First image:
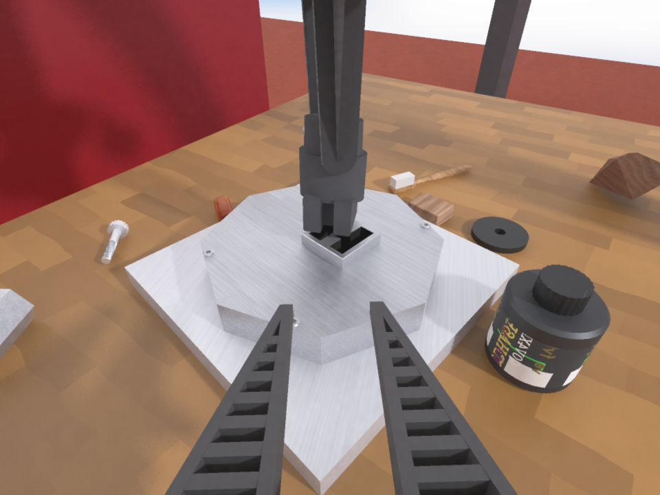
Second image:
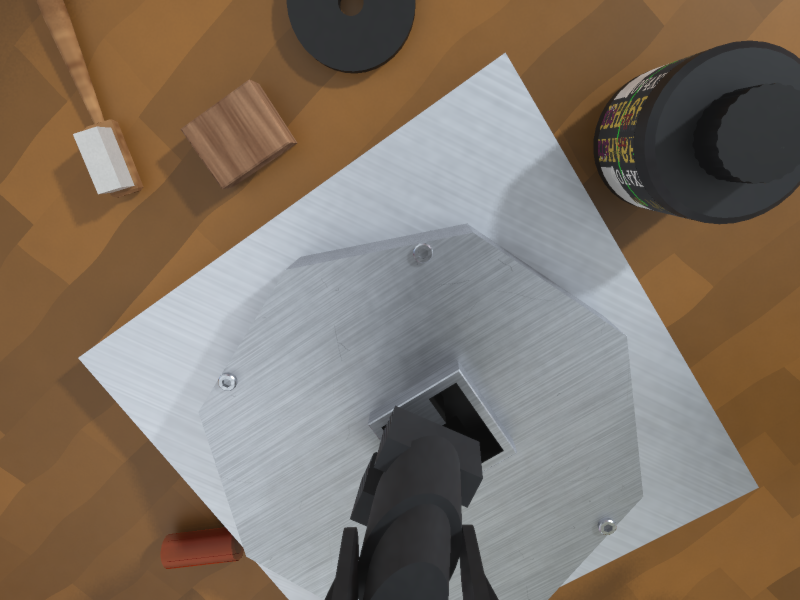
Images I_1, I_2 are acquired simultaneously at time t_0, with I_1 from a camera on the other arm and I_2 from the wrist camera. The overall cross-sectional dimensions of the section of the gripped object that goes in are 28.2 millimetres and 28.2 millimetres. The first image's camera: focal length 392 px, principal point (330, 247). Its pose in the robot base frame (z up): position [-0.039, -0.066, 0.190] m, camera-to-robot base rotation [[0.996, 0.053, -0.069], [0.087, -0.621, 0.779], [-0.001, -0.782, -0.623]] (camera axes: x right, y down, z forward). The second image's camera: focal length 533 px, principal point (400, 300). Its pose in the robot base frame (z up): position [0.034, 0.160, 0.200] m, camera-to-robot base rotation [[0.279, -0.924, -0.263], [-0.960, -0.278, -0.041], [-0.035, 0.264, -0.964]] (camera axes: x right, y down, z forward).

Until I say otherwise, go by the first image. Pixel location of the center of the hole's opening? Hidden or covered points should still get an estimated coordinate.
(341, 233)
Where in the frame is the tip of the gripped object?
(331, 222)
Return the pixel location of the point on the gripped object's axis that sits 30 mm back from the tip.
(332, 177)
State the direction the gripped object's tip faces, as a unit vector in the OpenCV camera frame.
[-0.02, 0.82, 0.57]
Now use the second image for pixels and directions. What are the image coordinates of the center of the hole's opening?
(442, 439)
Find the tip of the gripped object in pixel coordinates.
(419, 458)
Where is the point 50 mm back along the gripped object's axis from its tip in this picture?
(406, 573)
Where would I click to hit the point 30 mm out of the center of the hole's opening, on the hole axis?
(447, 497)
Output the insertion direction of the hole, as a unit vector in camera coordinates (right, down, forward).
[0.04, -0.26, 0.96]
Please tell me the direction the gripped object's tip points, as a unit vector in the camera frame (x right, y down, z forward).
[0.09, -0.23, 0.97]
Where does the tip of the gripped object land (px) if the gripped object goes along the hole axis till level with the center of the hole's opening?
(419, 452)
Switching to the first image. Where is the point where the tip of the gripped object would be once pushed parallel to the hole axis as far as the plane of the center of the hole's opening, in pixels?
(331, 227)
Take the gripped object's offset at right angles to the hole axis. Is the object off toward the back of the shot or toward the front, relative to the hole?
Toward the back
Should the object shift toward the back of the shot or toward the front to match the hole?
Toward the front
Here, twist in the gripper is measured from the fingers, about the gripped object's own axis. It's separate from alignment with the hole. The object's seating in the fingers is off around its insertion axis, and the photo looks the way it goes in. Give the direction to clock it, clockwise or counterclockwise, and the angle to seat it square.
counterclockwise, 24°
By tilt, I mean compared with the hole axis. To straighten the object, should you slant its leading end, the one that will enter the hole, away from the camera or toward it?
away
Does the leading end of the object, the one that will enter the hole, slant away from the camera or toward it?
toward
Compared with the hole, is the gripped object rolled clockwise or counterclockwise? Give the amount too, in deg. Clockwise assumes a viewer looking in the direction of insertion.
Counterclockwise, 33°
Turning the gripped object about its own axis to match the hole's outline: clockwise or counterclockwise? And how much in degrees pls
Clockwise, 33°
